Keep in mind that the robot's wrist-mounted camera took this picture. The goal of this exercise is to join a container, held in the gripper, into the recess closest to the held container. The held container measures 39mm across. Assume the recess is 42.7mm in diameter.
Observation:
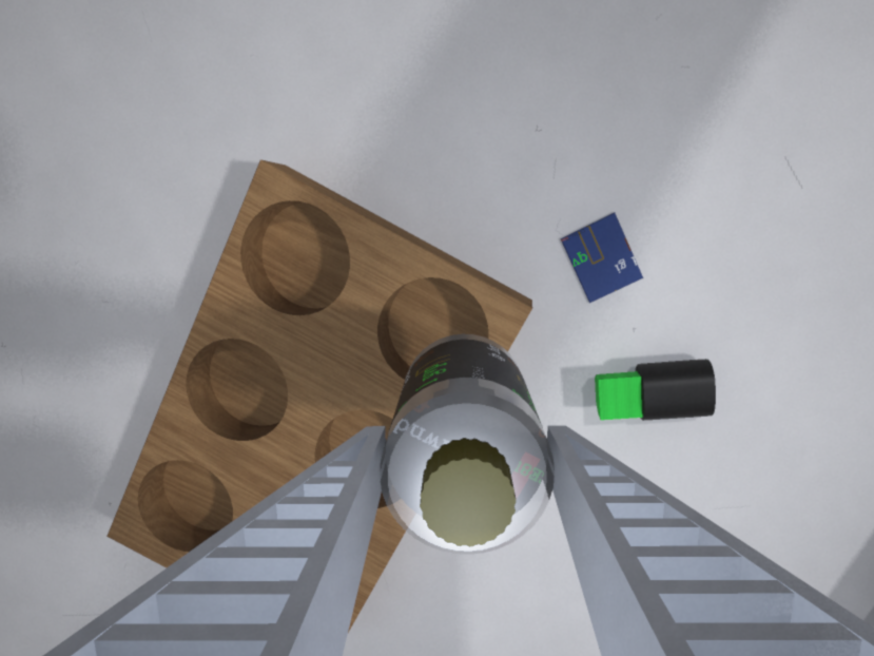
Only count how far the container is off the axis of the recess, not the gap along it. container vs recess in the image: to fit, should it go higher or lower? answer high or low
high

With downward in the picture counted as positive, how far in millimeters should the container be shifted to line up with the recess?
-12.2 mm

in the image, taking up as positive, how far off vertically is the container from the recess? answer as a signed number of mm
-12.2 mm

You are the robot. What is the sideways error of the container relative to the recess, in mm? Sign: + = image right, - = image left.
+15.6 mm

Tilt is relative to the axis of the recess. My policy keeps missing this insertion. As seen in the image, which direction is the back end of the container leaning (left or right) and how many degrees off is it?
Right, 6 degrees

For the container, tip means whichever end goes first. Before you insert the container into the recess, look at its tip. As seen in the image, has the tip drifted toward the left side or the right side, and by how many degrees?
The left side, 6 degrees
